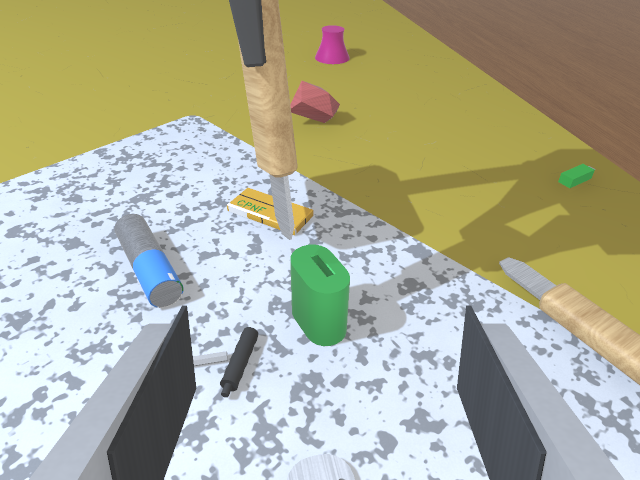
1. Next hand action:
Swing the grasped putty knife's tail end 5° right and 11° toward the camera, pivoting on its tip. Shift the grasped putty knife 16.1 mm right. Then guide it straight in.
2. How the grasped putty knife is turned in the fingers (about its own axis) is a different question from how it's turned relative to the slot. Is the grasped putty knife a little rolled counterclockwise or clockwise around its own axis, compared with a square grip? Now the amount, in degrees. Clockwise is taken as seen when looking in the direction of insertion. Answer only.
32° counterclockwise
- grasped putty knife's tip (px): (286, 236)
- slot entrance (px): (322, 264)
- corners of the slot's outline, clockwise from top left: (311, 256), (317, 254), (334, 273), (327, 276)
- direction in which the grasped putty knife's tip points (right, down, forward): [0.08, 0.89, 0.46]
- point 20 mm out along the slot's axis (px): (322, 231)
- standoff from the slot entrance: 17.6 mm
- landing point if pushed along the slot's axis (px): (287, 265)
